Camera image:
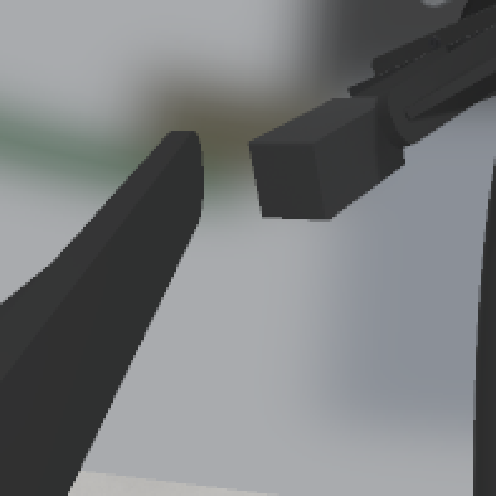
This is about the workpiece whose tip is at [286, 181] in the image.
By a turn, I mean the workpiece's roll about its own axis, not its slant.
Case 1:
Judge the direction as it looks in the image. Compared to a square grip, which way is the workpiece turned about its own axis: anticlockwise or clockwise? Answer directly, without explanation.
Clockwise
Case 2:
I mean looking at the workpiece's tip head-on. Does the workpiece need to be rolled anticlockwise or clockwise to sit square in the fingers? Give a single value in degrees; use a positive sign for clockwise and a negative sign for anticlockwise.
-17
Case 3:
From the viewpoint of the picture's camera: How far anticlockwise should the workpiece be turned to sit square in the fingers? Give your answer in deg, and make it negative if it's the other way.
+17
